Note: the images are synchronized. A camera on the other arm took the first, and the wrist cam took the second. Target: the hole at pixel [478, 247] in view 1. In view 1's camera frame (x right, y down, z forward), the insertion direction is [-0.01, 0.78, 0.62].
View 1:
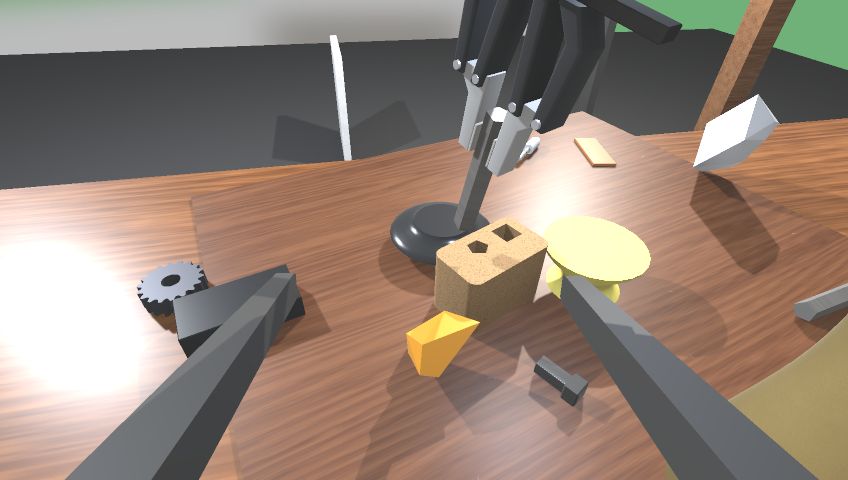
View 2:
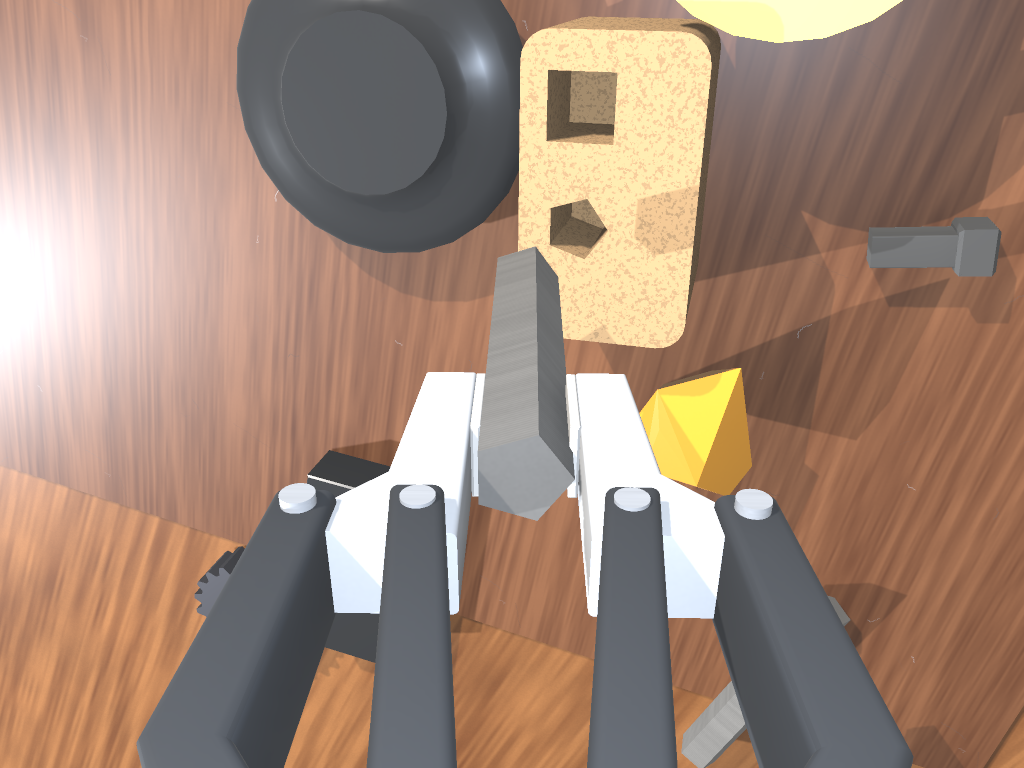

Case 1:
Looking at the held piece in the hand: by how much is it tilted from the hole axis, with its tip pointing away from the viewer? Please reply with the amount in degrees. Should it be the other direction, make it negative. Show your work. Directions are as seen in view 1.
If it were straight, the held piece would be seen about 54° from end-on
It's seen about 45° from end-on
Its back end leans 54 - 45 = 9° toward the viewer, so its tip points away from the viewer
So: 9
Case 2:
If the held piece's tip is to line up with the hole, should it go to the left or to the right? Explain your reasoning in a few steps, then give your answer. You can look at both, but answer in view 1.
Tip at [464, 224], hole at [478, 247]
Gap along the axis ≈ 18.0 mm
Pushed straight in, it lands at [462, 244]
Its miss has a component of 15.7 px to the left
Scale that way ≈ 1.44 px/mm
Offset = 15.7 / 1.44 = 10.9 mm
So: right
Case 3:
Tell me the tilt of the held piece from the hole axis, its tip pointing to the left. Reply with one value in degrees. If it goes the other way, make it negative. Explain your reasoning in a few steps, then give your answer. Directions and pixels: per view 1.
Tip at [464, 224]
50 mm back along its center line: [483, 166]
If it were straight, that would be at [471, 156]
The difference has a component of 13.5 px to the right
At about 1.7 px/mm, that's 13.5 / 1.7 = 7.9 mm
Its back end leans asin(7.9 / 50) = 9° that way, so its tip points to the left
So: 9
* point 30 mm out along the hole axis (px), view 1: [482, 211]
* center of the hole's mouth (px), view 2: [575, 228]
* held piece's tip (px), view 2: [524, 276]
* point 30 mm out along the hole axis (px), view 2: [549, 266]
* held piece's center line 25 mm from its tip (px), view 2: [524, 318]
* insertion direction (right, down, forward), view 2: [0.25, -0.42, 0.87]
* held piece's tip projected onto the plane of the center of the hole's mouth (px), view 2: [542, 253]
